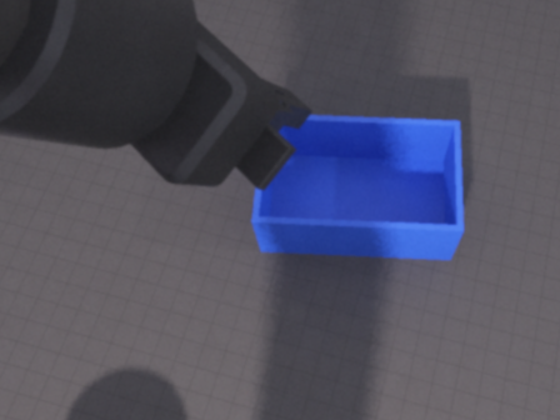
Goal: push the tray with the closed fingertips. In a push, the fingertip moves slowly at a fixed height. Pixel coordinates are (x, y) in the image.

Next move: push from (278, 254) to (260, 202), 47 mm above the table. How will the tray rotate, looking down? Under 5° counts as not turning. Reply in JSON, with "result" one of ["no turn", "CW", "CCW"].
{"result": "CW"}

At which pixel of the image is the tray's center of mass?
(358, 191)

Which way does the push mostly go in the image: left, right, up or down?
up
